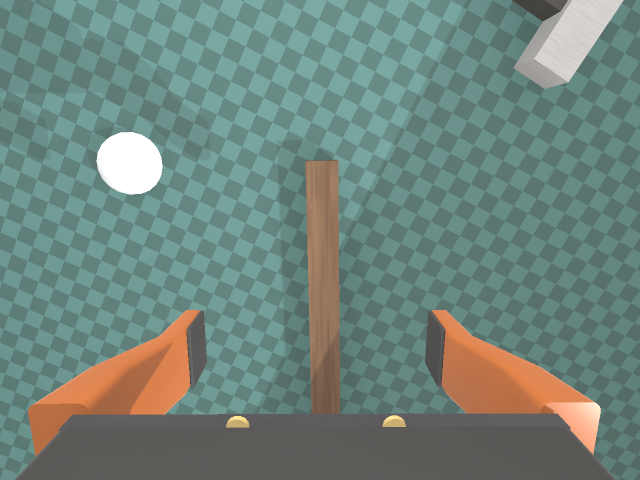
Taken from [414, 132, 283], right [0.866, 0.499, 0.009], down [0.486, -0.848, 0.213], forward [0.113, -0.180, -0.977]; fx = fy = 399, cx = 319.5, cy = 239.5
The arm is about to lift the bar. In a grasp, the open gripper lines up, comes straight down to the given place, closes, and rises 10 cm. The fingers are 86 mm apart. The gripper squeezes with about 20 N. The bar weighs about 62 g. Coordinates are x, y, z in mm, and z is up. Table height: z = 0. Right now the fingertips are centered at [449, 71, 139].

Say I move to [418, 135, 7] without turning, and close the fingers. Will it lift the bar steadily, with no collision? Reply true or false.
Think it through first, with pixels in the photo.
Open fingertips: [259, 151] and [386, 151]
Their height above the table: 7 mm
Way in: clear.
The fingers overlap it by 17 mm from their tips.
Width at the pads: 20 mm
Once gripped, the pads press on it head-on.
Weight: about 62 g
Center of mass: [323, 306], 102 mm horizontally from the middle of where it's gripped
The pads can hold that.
Answer: true

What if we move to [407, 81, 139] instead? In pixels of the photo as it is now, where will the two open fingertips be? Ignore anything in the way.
[114, 262] and [345, 262]

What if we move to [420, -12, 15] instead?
[163, 333] and [283, 333]

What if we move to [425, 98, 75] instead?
[219, 220] and [382, 220]

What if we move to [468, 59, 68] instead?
[258, 313] and [408, 313]
